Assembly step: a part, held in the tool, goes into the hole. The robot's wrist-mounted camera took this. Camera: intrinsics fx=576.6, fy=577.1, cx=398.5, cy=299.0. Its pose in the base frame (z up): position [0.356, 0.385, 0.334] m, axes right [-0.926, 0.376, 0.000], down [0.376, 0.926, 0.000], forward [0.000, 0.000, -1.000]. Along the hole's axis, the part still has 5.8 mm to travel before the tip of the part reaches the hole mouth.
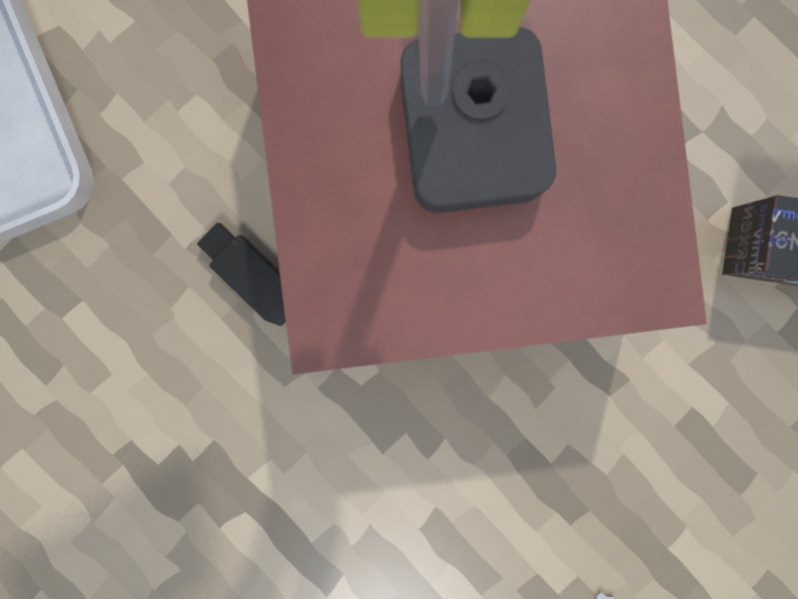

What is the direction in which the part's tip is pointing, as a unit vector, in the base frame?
[-0.04, 0.01, -1.00]
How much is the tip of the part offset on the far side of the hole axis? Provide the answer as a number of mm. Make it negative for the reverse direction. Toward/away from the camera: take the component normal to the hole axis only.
-7
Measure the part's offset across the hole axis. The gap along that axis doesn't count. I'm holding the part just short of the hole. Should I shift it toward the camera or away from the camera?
I should shift it away from the camera.
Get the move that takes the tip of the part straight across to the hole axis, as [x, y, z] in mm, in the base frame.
[-14.4, 2.3, 0.0]
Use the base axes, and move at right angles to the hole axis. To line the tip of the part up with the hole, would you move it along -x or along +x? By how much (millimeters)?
-x, 14 mm
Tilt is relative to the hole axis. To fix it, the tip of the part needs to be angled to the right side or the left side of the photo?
It needs to be angled to the left side.
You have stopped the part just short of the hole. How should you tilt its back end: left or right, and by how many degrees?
Right, 2°
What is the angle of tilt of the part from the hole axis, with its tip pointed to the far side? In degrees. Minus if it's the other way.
+1
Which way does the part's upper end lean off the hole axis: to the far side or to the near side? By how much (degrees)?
Near side, 1 degree
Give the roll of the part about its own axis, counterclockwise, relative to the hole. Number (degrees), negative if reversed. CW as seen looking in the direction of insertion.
-7
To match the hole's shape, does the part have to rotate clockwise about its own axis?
No
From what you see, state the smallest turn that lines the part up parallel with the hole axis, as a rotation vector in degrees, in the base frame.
[-1, -3, 0]
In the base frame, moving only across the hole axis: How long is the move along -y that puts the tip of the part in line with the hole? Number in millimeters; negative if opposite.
-2
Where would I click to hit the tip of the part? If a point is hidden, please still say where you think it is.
(434, 94)
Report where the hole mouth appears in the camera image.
(481, 90)
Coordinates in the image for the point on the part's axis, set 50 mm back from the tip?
(438, 5)
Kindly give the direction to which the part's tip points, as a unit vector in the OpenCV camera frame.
[0.05, -0.01, 1.00]
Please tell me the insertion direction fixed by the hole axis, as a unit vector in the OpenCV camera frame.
[0.00, 0.00, 1.00]
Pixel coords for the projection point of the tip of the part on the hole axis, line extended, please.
(484, 82)
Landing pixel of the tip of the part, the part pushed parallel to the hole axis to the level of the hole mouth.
(432, 101)
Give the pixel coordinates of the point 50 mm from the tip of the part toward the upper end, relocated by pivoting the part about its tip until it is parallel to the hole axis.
(449, 3)
